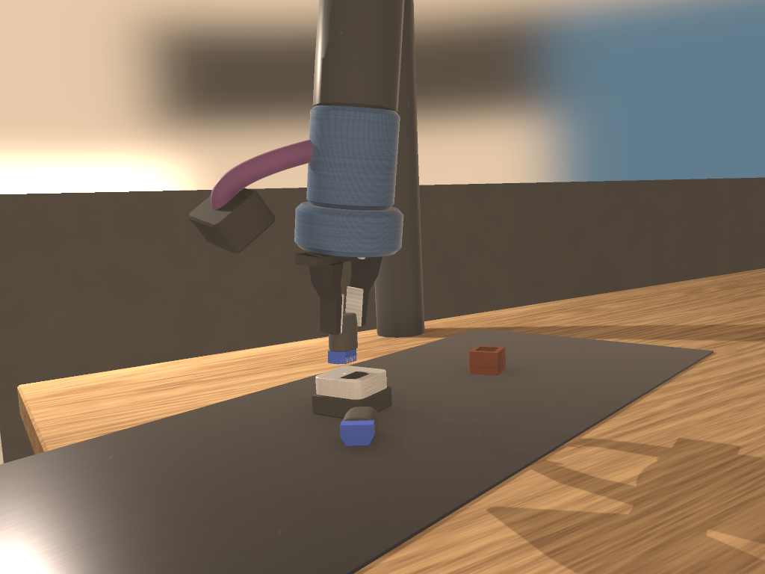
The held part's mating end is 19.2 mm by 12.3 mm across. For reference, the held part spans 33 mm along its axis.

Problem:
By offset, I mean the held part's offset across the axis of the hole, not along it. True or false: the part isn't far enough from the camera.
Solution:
False
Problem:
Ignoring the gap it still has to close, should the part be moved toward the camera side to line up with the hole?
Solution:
Yes
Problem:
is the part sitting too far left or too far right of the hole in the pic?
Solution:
too far left
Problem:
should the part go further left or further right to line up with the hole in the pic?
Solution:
further right
